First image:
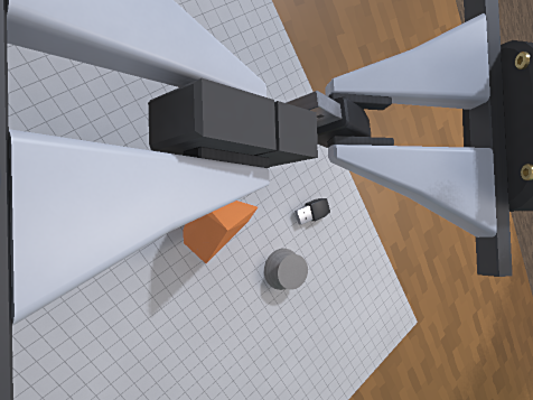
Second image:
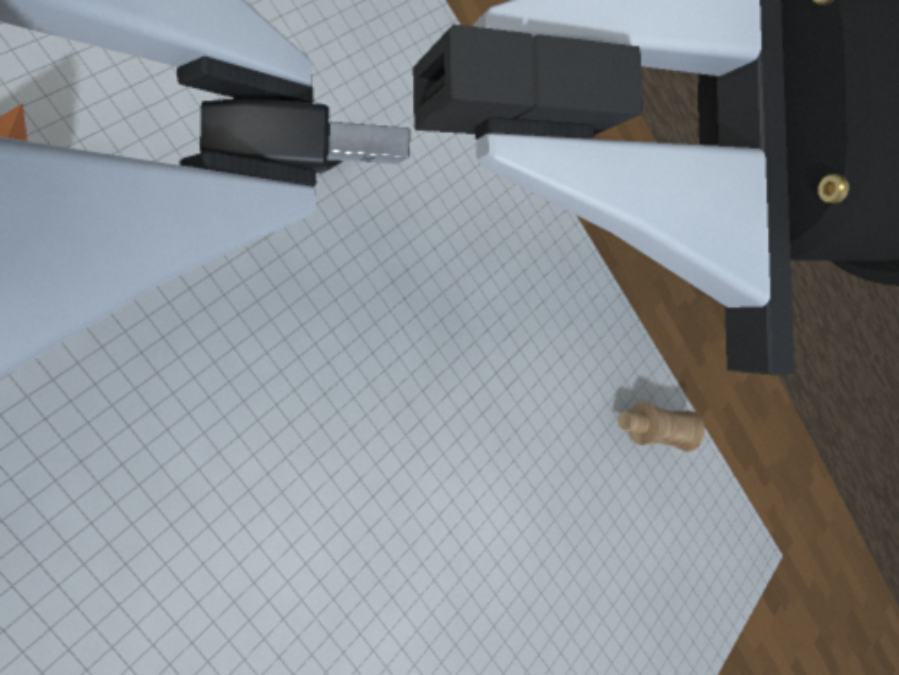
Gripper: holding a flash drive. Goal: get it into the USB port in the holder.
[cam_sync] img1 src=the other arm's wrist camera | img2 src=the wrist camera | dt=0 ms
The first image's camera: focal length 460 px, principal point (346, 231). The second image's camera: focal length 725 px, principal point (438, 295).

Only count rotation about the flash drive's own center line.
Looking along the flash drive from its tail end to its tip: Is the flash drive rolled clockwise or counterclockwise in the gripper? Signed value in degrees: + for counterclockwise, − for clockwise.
-7
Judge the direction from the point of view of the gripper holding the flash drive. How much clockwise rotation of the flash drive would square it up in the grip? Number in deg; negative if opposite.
-7
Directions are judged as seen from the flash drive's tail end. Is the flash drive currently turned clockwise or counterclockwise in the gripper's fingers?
clockwise
